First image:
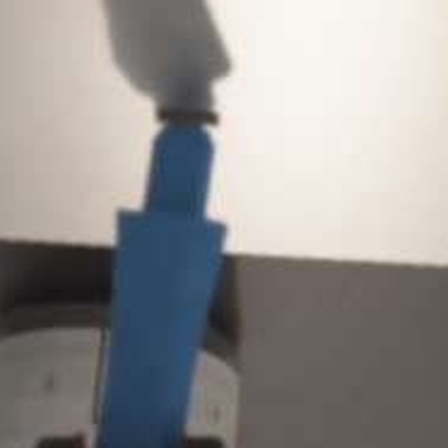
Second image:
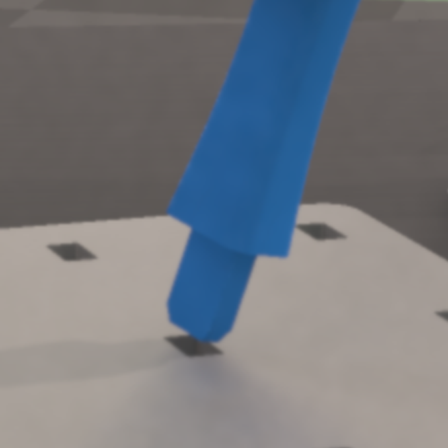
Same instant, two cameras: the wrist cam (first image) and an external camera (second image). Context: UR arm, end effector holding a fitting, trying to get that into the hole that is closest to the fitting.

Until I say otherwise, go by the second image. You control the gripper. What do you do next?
Swing the fitting's back end 17° left, pivoting on its tip. Twist it 22° clockwise, as seen from its back end. Then guide it straight in.
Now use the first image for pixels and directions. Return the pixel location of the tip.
(186, 127)
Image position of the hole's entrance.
(187, 117)
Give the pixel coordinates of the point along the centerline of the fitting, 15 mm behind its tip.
(161, 296)
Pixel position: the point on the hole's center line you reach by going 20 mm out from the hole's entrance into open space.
(167, 330)
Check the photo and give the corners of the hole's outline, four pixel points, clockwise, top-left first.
(153, 107), (219, 111), (220, 127), (156, 123)
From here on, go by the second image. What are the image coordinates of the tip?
(193, 332)
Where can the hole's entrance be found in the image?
(193, 345)
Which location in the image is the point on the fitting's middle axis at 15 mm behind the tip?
(256, 148)
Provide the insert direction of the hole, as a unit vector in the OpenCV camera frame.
[0.00, 0.95, 0.33]
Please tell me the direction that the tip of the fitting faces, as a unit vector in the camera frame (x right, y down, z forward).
[-0.30, 0.91, 0.30]
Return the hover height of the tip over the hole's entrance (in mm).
1.0
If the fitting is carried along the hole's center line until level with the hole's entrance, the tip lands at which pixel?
(193, 345)
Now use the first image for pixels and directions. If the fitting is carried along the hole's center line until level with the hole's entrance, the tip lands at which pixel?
(187, 117)
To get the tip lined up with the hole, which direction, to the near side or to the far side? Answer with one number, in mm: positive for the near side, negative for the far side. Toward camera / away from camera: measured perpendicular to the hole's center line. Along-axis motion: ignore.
0.0
